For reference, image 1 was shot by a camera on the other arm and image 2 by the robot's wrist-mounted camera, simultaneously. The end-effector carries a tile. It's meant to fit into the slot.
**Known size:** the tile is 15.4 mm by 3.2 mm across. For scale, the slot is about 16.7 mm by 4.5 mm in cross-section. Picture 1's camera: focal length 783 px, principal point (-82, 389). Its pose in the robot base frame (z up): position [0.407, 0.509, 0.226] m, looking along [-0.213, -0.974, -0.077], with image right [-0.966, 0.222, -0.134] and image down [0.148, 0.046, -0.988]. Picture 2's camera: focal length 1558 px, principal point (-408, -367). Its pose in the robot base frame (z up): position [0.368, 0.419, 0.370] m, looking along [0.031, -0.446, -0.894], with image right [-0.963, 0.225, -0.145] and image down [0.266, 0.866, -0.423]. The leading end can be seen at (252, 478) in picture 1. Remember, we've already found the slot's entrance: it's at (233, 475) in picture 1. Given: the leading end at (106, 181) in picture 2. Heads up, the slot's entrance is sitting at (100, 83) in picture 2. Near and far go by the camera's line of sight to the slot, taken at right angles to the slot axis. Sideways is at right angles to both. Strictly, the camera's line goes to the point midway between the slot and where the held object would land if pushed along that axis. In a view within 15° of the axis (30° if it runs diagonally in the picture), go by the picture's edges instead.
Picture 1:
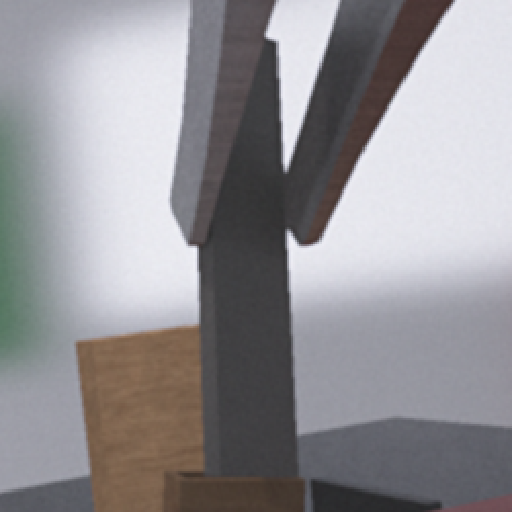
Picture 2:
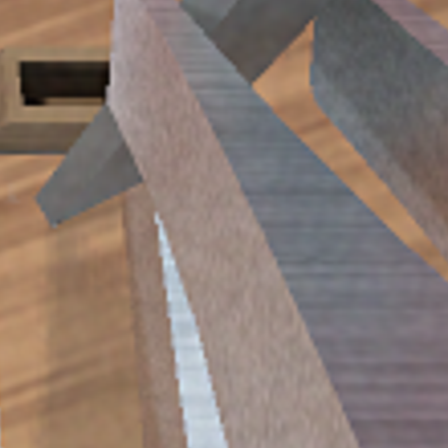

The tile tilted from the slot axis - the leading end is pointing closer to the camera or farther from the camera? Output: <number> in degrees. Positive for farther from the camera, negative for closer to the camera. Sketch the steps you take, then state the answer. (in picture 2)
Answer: Leading end at (106, 181)
30 mm back along its center line: (198, 72)
If it were straight, that would be at (210, 147)
The difference has a component of 27.6 px farther from the camera
At about 11.32 px/mm, that's 27.6 / 11.32 = 2.4 mm
Its back end leans asin(2.4 / 30) = 5° that way, so its leading end points closer to the camera
Answer: -5
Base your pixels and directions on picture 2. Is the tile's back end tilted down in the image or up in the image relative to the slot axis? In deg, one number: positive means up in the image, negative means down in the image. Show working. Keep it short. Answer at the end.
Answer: Leading end at (106, 181)
30 mm back along its center line: (198, 72)
If it were straight, that would be at (210, 147)
The difference has a component of 74.3 px up in the image
At about 12.98 px/mm, that's 74.3 / 12.98 = 5.7 mm
Its back end leans asin(5.7 / 30) = 11° that way, so its leading end points down in the image
Answer: +11
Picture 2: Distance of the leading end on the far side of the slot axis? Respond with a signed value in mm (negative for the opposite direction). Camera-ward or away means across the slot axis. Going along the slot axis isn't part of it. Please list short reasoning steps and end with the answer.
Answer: Picture 2: leading end at (106, 181), slot at (100, 83)
Picture 1: leading end at (252, 478), slot at (233, 475)
Let g be the gap along the axis, d the offset away from picture 2's camera, and s the offset downward in picture 2
s ≈ 8.7 mm
In picture 2 it looks -4.5 mm out along the axis: 0.32 g + 0.94 d - 0.07 s = -4.5
In picture 1 it looks -0.2 mm out along the axis: 0.98 g + 0.13 d - 0.14 s = -0.2
Solving: g = 1.7 mm, d = -4.7 mm
Answer: -4.7
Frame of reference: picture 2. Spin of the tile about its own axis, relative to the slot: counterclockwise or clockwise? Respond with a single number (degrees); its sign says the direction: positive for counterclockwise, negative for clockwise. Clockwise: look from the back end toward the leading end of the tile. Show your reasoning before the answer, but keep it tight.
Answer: Across its leading end, its midline runs from (97, 166) to (115, 195)
Matched to the slot, that would run from (103, 165) to (109, 197)
So it's rolled about 24° counterclockwise
Answer: +24
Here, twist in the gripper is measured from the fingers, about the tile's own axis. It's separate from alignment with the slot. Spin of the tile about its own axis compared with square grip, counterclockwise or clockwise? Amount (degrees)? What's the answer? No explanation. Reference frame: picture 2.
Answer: counterclockwise, 24 degrees
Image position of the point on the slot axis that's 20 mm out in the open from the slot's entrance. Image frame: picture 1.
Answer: (238, 348)
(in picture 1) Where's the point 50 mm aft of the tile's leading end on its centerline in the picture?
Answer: (238, 149)
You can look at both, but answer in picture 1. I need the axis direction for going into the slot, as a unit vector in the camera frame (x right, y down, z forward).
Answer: [0.00, 1.00, 0.09]
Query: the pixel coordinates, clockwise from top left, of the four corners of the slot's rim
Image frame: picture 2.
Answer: (17, 62), (177, 61), (184, 105), (22, 106)
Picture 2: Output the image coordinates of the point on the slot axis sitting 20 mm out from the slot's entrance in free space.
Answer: (162, 51)
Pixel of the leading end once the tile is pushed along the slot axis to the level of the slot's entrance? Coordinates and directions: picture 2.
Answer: (102, 182)
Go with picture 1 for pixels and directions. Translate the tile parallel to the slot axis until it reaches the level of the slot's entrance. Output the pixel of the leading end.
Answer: (251, 488)
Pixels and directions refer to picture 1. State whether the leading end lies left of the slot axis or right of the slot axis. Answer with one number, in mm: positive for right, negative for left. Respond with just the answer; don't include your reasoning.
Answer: +2.7
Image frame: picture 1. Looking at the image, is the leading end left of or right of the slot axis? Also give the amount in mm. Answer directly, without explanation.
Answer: right, 2.7 mm
